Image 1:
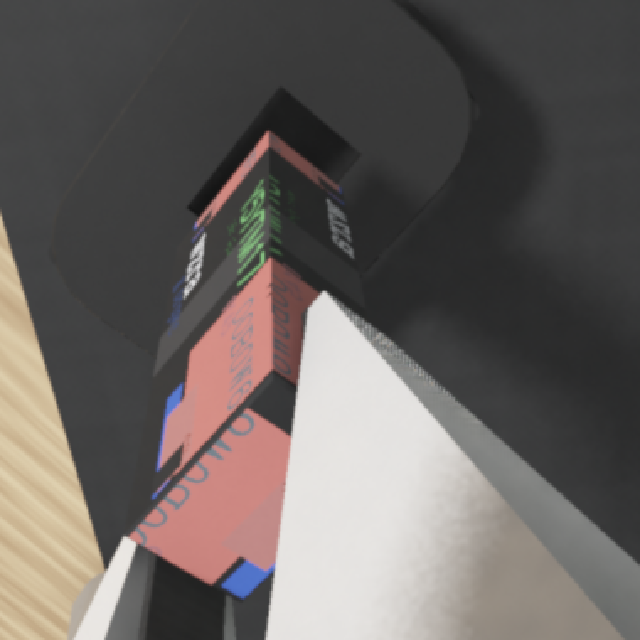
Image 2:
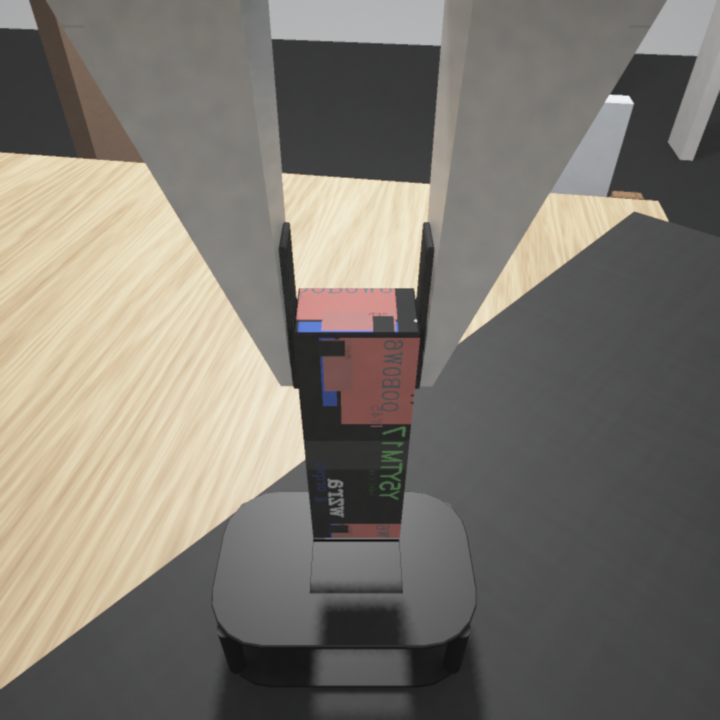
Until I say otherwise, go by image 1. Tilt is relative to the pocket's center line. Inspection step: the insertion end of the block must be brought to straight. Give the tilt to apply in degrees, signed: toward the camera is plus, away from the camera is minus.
-1.8°
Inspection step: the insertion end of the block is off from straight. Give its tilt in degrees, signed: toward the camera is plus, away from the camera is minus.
1.8°
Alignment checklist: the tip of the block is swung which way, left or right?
left
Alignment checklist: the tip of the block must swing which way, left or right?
right
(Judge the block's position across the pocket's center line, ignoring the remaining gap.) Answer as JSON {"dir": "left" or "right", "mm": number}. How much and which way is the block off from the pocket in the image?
{"dir": "left", "mm": 1}
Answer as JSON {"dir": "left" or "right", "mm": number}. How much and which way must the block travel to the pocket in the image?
{"dir": "right", "mm": 1}
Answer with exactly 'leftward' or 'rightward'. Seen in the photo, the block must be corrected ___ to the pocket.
rightward
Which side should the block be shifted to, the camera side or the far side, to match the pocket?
The far side, 1 mm.
